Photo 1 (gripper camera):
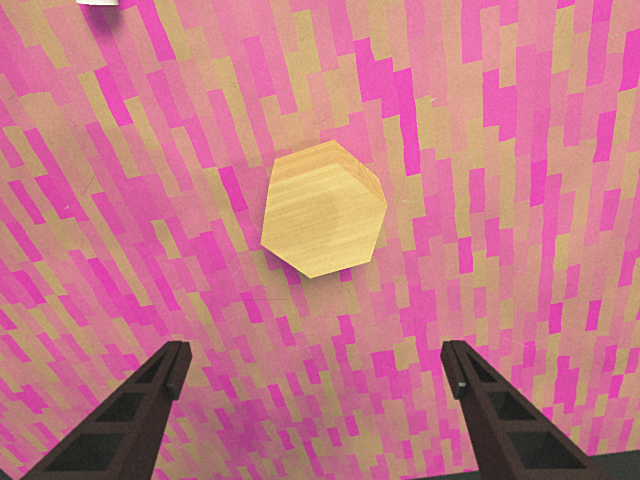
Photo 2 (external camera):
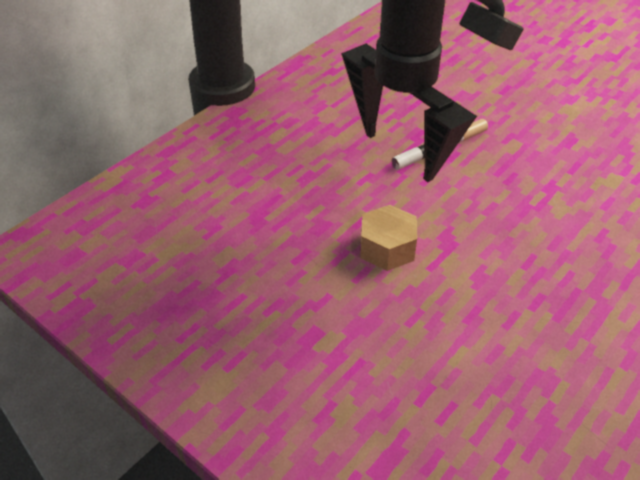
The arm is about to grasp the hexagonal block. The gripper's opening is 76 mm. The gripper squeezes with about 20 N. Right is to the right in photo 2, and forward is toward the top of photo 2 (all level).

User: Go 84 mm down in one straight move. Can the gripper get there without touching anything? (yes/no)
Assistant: yes
